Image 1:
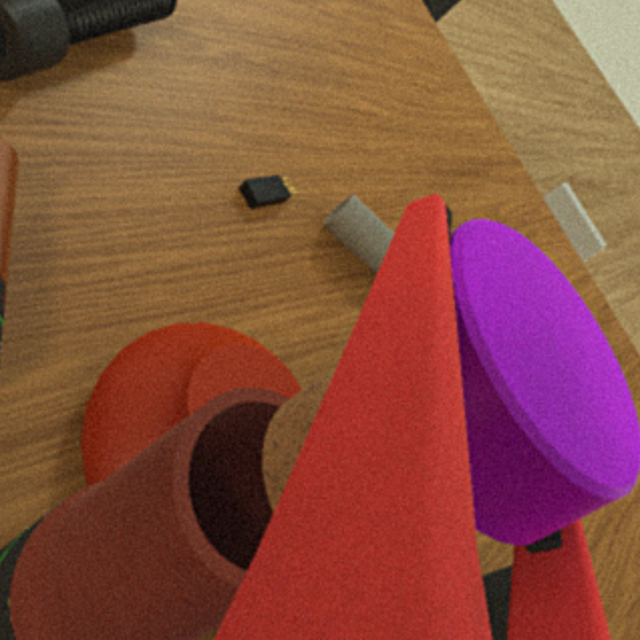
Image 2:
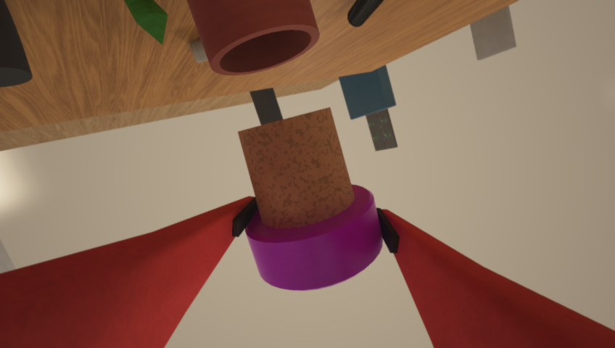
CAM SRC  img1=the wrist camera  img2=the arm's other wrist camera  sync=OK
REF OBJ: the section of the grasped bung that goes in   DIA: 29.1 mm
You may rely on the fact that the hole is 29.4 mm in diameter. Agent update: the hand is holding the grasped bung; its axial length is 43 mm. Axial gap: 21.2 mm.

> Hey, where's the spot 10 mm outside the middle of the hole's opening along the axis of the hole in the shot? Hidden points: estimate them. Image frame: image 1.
[301, 458]
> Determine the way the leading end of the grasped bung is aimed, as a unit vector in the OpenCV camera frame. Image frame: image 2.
[-0.25, -0.94, -0.21]
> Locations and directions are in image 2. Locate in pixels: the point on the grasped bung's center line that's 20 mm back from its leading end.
[301, 183]
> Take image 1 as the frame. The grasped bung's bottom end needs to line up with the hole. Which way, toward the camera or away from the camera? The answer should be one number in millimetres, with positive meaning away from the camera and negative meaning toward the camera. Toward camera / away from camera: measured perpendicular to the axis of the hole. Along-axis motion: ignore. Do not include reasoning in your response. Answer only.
6.2
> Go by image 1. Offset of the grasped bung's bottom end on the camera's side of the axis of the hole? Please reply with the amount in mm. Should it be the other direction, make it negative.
6.2
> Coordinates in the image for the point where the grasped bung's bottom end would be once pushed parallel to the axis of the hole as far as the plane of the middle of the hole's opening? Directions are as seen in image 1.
[252, 527]
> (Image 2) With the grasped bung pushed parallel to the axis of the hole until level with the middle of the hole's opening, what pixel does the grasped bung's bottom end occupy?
[260, 45]
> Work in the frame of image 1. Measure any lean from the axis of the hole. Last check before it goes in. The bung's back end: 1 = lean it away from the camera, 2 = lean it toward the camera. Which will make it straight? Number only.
2
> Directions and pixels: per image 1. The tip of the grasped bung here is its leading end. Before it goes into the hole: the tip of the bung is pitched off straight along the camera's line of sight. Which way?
Toward the lens
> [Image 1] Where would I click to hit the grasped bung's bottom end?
[334, 477]
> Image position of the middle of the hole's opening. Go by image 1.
[265, 481]
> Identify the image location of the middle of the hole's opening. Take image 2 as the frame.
[266, 53]
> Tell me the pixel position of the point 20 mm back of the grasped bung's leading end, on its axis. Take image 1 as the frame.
[430, 418]
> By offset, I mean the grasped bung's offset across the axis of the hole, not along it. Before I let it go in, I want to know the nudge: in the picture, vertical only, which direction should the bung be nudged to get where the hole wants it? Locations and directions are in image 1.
Up
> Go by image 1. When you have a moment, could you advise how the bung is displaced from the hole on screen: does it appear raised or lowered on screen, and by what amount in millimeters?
Lowered, 5.3 mm
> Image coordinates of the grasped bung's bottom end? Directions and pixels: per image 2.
[284, 119]
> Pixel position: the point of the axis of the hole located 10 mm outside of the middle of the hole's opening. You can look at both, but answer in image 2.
[276, 85]
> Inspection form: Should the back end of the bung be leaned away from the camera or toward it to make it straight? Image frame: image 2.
The back end should be leaned 4° toward the camera.
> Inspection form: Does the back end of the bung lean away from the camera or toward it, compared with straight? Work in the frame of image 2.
The back end leans 4° away from the camera.
